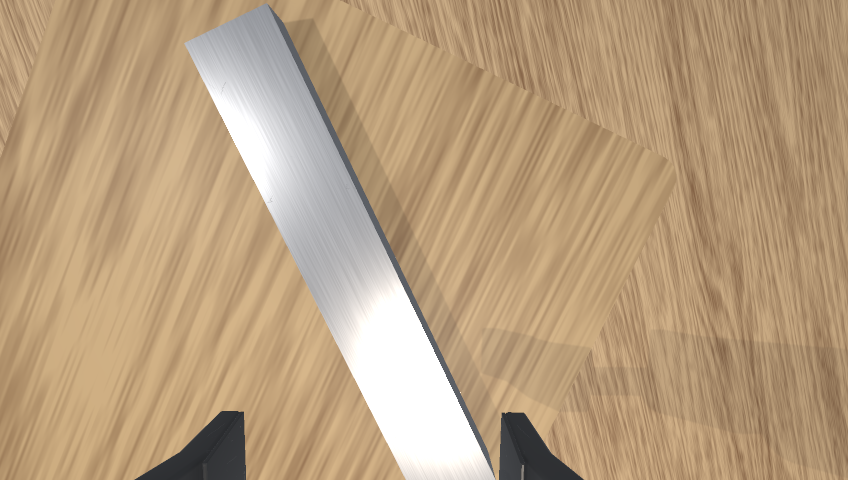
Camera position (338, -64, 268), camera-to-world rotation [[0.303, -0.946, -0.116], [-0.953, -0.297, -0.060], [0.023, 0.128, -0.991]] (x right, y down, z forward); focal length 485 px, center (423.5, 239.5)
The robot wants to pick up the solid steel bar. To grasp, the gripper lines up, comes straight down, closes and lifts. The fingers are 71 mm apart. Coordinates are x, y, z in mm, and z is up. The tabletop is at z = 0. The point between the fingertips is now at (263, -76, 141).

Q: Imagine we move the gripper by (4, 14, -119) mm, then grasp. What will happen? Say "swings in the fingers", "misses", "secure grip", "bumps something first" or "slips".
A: slips
